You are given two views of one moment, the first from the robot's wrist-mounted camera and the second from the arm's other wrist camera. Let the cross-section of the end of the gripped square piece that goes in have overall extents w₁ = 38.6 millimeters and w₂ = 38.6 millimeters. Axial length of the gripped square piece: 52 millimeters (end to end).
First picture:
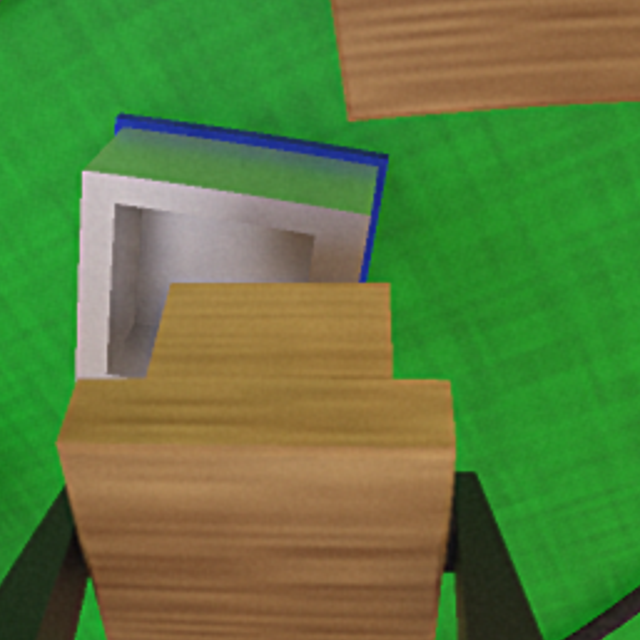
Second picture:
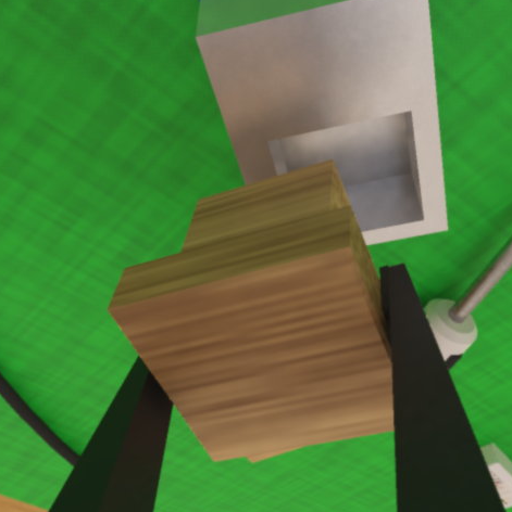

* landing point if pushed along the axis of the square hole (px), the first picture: (295, 323)
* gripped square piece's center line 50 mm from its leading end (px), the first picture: (263, 571)
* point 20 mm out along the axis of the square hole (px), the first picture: (183, 355)
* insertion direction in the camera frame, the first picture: [0.15, -0.55, 0.82]
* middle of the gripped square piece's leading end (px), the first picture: (283, 368)
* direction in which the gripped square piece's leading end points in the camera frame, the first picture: [0.07, -0.67, 0.74]
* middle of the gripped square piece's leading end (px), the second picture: (289, 236)
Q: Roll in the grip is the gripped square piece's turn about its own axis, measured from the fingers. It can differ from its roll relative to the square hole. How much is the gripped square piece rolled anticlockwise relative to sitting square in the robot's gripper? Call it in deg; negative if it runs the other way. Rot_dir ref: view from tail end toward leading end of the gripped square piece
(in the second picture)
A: -2
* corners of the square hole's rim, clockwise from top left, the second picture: (267, 141), (411, 110), (424, 220), (297, 244)
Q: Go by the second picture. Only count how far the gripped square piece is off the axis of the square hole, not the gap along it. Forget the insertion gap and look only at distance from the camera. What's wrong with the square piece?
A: Too far from the camera.
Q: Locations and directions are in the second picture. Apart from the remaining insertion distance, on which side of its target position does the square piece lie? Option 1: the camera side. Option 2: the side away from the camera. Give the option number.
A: 2
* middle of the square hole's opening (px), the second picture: (349, 182)
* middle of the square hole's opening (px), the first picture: (204, 307)
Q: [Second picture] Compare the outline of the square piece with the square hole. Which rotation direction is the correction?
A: Clockwise
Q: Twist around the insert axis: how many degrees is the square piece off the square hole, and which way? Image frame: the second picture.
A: 9°, counterclockwise
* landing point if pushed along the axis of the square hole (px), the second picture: (287, 195)
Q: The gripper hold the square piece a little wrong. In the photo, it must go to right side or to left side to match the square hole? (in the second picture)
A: Right side
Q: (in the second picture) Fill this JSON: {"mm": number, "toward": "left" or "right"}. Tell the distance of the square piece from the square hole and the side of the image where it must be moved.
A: {"mm": 18.6, "toward": "right"}
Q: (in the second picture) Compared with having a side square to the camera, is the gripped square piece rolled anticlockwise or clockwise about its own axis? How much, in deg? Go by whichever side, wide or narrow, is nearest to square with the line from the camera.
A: anticlockwise, 28°
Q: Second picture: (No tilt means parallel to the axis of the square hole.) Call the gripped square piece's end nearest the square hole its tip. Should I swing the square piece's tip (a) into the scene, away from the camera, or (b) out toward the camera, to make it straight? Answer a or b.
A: b
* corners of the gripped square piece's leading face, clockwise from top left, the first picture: (170, 282), (389, 283), (384, 445), (191, 443)
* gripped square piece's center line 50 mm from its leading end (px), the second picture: (272, 365)
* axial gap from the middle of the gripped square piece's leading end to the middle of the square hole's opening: 18.4 mm
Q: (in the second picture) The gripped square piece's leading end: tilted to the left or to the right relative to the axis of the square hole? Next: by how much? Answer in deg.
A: right, 6°
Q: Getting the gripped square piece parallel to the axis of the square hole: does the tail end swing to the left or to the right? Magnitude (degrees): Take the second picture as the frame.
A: right, 6°
